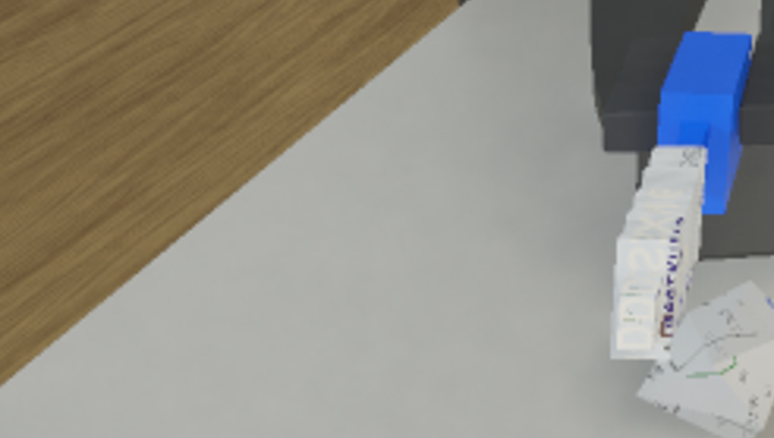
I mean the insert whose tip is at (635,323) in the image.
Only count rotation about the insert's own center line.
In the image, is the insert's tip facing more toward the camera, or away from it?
toward
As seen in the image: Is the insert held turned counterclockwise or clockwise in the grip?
clockwise
